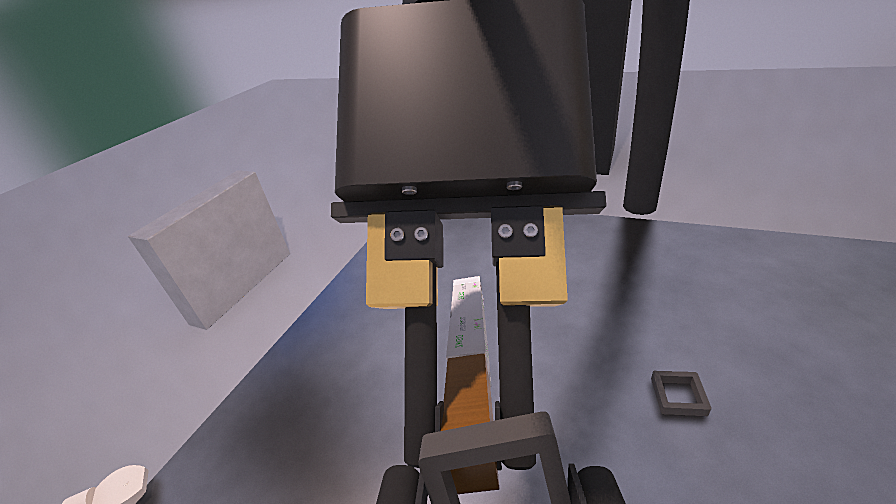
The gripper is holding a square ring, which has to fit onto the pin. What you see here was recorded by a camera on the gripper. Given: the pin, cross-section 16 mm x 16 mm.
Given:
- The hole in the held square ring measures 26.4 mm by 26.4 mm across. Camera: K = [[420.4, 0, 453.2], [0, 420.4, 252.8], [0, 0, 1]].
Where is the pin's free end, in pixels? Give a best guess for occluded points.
[469, 471]

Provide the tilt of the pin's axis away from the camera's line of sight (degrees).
42

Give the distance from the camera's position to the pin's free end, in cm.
14.3 cm

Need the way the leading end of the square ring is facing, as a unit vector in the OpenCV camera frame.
[0.04, -0.25, 0.97]

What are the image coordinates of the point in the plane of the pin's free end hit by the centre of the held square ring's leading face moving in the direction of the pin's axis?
[497, 466]

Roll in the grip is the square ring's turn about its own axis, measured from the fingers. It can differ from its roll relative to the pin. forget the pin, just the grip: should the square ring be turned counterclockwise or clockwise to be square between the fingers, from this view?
clockwise

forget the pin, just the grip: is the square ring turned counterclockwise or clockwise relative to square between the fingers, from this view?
counterclockwise

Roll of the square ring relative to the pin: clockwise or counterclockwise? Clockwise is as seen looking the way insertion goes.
Counterclockwise

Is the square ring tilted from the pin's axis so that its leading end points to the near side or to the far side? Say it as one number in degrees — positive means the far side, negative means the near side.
0

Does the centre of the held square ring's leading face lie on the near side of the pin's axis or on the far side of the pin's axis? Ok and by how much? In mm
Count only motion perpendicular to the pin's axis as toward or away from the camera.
1.5 mm to the near side

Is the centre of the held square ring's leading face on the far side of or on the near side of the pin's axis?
Near side

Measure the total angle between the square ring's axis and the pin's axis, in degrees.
0
